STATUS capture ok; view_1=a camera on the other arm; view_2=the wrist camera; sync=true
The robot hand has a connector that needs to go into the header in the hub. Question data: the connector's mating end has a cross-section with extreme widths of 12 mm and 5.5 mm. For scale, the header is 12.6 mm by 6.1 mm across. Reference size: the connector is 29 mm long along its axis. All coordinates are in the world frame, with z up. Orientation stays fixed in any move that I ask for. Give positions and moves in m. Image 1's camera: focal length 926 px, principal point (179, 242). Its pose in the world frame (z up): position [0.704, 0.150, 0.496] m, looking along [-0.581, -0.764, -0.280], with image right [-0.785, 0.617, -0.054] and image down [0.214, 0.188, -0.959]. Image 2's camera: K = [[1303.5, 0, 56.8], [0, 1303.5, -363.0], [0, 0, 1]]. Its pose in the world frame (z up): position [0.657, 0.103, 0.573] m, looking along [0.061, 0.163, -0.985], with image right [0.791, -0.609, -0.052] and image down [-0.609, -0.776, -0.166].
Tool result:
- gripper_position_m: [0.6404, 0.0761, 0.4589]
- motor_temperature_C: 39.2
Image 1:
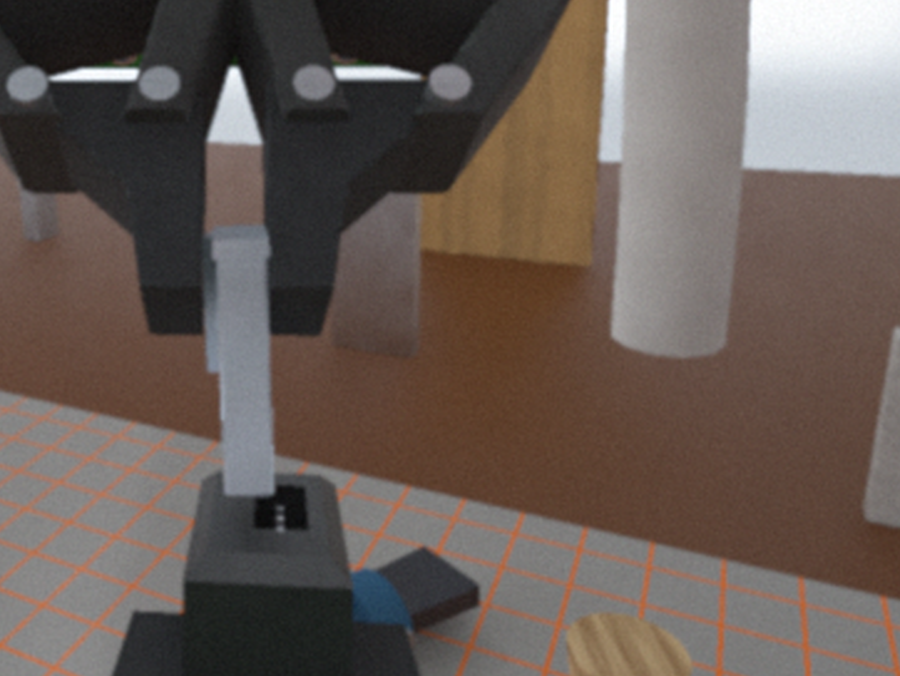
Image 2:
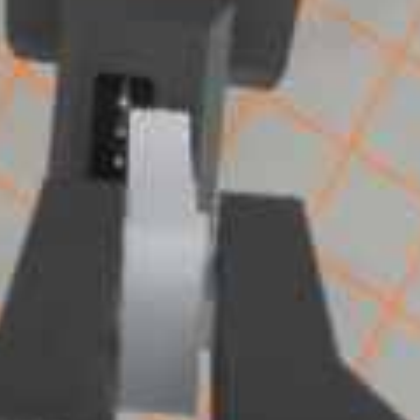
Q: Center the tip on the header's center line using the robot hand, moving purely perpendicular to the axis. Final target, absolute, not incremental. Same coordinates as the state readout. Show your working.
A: Now at [0.6404, 0.0761, 0.4589]
Move by [-0.0015, 0.0039, 0.0001]
x: 0.6404 - 0.0015 = 0.6389
y: 0.0761 + 0.0039 = 0.0800
z: 0.4589 + 0.0001 = 0.4590
Final answer: [0.6389, 0.0800, 0.4590]
